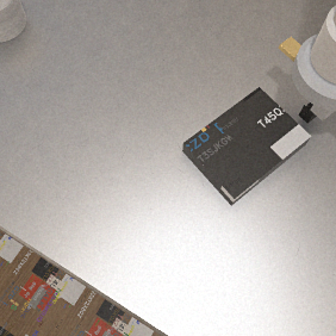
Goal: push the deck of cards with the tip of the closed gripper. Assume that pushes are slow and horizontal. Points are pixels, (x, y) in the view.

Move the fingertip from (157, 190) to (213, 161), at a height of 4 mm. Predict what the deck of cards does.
It slides along with almost no turn.
